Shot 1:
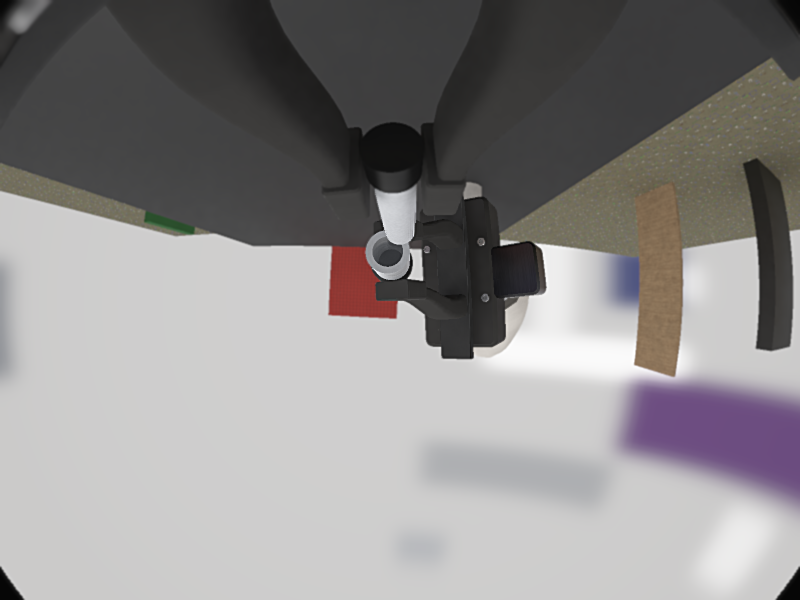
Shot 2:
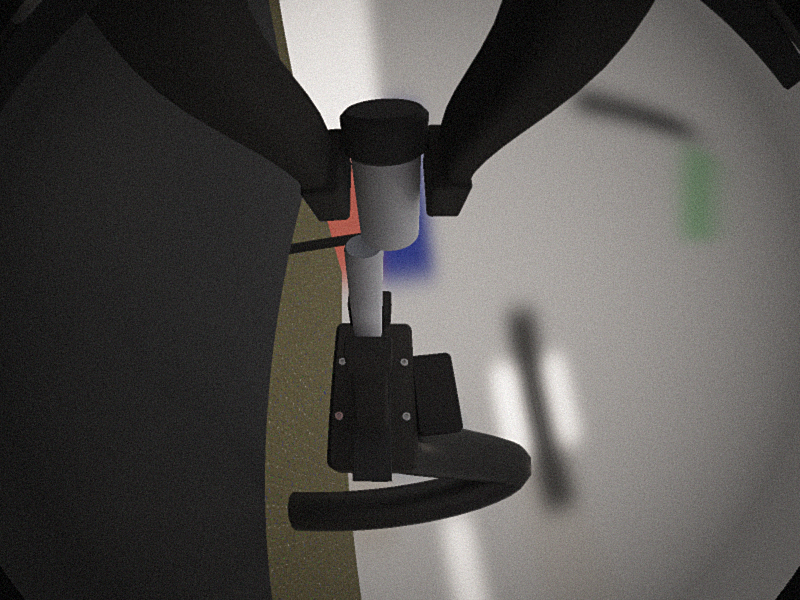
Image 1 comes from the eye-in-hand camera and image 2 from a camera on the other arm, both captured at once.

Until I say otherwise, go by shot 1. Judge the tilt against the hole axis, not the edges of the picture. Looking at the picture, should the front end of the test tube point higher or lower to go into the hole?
higher
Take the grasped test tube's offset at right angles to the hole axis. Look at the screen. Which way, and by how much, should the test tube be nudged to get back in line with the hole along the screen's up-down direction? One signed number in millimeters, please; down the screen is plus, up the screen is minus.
+7.5 mm
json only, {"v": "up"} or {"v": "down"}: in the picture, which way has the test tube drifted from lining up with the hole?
{"v": "up"}
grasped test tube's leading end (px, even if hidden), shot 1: [400, 231]
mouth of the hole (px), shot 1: [387, 251]
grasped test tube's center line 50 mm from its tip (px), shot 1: [392, 157]
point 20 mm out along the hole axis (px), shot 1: [383, 239]
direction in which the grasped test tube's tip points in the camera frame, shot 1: [0.03, 0.10, 0.99]
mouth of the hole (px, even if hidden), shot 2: [389, 231]
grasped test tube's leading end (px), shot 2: [363, 245]
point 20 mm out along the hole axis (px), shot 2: [392, 277]
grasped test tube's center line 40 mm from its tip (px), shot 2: [367, 324]
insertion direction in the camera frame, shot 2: [-0.02, -0.61, -0.79]
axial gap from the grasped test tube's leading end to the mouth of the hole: 0.7 mm
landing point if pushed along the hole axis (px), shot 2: [363, 243]
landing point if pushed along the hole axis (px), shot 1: [400, 231]
